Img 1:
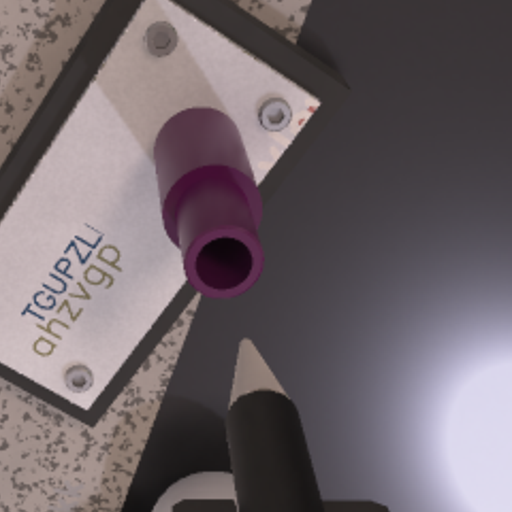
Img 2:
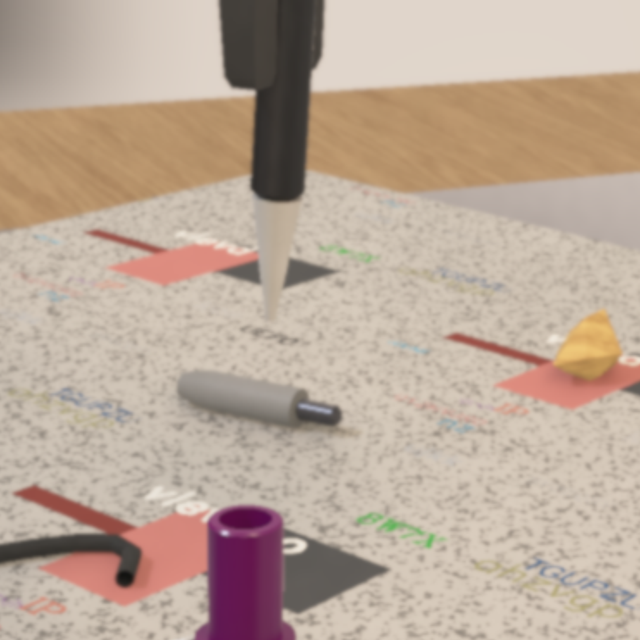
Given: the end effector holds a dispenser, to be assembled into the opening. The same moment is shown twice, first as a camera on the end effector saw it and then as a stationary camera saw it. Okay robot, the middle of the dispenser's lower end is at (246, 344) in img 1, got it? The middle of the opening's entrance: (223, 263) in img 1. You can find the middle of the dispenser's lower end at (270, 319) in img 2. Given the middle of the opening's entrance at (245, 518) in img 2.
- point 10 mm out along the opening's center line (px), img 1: (230, 294)
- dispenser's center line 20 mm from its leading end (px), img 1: (263, 426)
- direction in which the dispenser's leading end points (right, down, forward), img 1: [0.06, -0.51, 0.86]
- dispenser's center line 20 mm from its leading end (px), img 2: (277, 184)
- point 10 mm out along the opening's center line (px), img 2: (245, 455)
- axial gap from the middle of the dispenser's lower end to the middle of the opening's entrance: 31.4 mm
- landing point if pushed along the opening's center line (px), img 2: (269, 521)
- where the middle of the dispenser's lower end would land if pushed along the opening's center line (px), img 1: (221, 239)
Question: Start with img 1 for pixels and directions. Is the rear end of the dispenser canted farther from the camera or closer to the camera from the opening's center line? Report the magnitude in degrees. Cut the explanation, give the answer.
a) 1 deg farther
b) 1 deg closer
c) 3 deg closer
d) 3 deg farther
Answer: c
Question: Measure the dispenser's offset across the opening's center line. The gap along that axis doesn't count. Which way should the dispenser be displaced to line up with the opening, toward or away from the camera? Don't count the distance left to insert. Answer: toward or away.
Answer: away
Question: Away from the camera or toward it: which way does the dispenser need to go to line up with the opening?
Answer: away
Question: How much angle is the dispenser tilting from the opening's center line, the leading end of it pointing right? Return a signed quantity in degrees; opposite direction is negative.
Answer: 1
